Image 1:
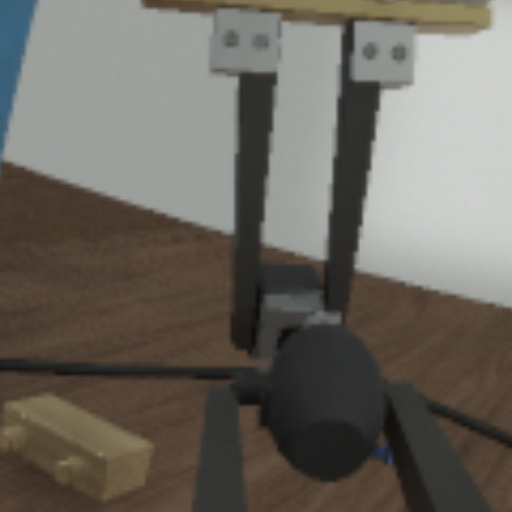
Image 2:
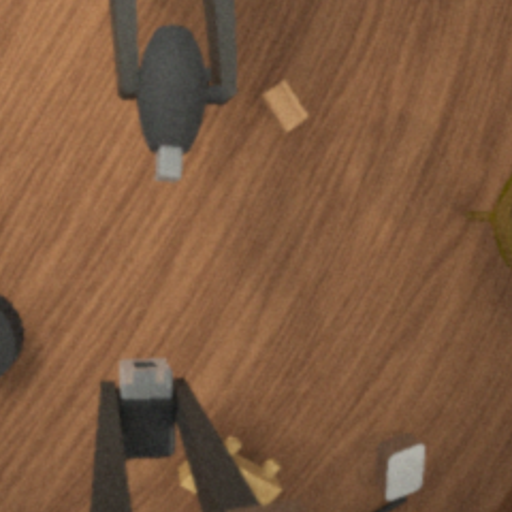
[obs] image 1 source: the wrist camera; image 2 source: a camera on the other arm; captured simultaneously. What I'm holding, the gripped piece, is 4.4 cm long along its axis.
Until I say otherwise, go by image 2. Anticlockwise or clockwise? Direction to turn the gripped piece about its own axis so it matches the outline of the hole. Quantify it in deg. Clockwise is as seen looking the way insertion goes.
clockwise, 1 degree

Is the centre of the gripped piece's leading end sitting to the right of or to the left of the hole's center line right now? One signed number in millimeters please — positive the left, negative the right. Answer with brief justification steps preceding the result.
Tip at (168,179), hole at (144,364)
Gap along the axis ≈ 57.7 mm
Pushed straight in, it lands at (169,386)
Its miss has a component of 24.6 px to the right
Scale that way ≈ 3.32 px/mm
Offset = 24.6 / 3.32 = 7.4 mm
So: -7.4

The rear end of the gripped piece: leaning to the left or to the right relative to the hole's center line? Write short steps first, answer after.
Tip at (168,179)
30 mm back along its center line: (171,78)
If it were straight, that would be at (164,77)
The difference has a component of 7.6 px to the right
At about 3.39 px/mm, that's 7.6 / 3.39 = 2.2 mm
Its rear end leans asin(2.2 / 30) = 4° that way, so its tip points to the left
So: right

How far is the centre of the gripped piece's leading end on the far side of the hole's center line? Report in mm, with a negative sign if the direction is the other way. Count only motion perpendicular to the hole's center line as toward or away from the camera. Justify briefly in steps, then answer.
Image 2: tip at (168,179), hole at (144,364)
Image 1: tip at (319,333), hole at (290,343)
Let g be the gap along the axis, d the offset away from image 2's camera, and s the offset to the right in image 2
s ≈ 7.4 mm
In image 2 it looks 50.2 mm out along the axis: 0.98 g + 0.21 d = 50.2
In image 1 it looks -0.8 mm out along the axis: 0.45 g + 0.81 d - 0.37 s = -0.8
Solving: g = 57.6 mm, d = -29.6 mm
So: -29.6
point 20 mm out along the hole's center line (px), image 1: (297,379)
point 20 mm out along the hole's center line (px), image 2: (145,306)
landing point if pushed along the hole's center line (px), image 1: (292,234)

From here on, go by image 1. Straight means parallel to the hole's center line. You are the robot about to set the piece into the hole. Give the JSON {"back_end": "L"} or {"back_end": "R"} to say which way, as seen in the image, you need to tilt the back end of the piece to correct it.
{"back_end": "R"}

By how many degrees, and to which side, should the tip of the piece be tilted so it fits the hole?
4° to the left
